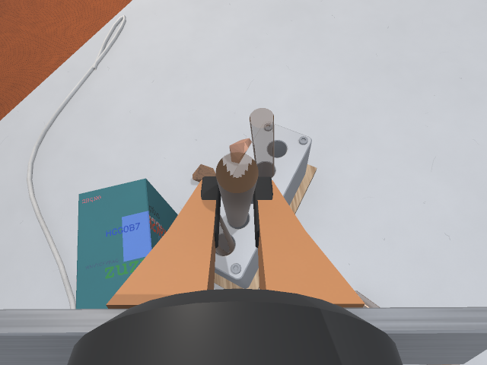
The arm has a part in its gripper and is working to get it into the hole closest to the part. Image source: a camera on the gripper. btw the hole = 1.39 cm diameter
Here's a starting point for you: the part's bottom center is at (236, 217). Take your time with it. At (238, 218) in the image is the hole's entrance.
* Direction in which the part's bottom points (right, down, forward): [-0.02, 0.24, 0.97]
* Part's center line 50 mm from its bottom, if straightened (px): (225, 184)
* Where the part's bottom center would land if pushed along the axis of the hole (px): (237, 218)
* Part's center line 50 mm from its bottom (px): (237, 204)
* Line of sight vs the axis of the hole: 19.4°
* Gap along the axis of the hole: 2.5 mm
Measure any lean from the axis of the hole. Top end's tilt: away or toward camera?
toward
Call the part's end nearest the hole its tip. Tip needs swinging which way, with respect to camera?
Toward the camera.
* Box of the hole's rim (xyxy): [227, 208, 249, 228]
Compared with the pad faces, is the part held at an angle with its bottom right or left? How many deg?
0.0°
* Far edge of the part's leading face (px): (234, 209)
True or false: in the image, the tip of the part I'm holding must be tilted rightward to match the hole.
True
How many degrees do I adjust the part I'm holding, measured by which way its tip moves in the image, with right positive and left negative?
2.5°
